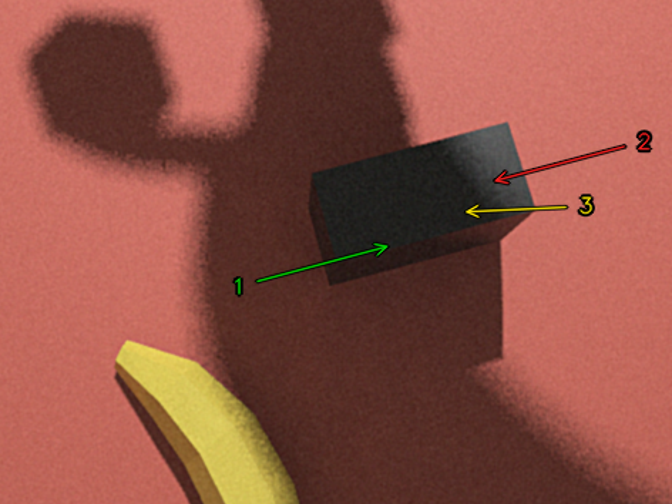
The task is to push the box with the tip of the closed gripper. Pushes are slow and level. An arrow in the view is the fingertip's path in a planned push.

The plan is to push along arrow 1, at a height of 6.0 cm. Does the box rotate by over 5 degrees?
Yes.

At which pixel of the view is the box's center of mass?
[413, 209]

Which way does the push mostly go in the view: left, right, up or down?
right
